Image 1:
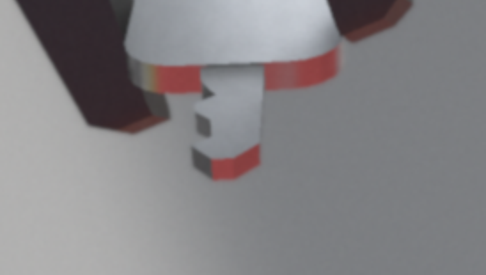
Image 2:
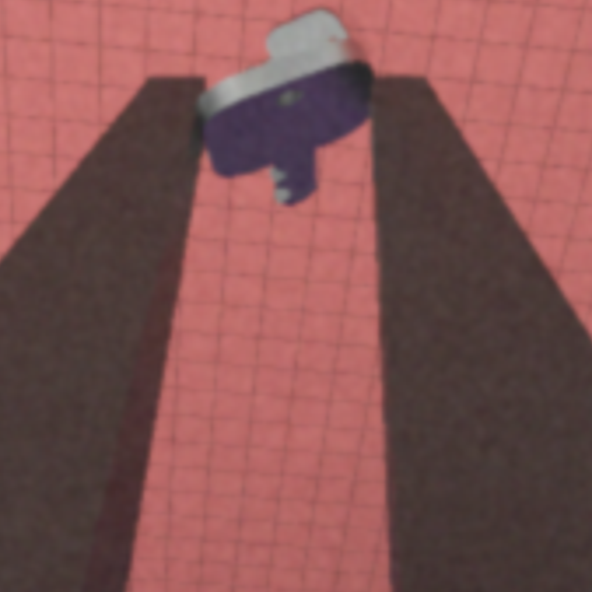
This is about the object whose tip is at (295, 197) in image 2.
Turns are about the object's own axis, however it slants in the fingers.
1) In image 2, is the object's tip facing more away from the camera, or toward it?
Away

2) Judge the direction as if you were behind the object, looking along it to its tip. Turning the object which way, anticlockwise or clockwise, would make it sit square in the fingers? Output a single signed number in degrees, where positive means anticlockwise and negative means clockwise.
-22

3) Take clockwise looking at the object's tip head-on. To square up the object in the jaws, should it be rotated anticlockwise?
Yes

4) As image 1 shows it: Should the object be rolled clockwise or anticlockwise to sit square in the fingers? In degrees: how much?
22 degrees anticlockwise

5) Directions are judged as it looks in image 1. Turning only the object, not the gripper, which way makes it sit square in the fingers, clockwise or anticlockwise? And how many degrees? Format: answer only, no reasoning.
22 degrees anticlockwise
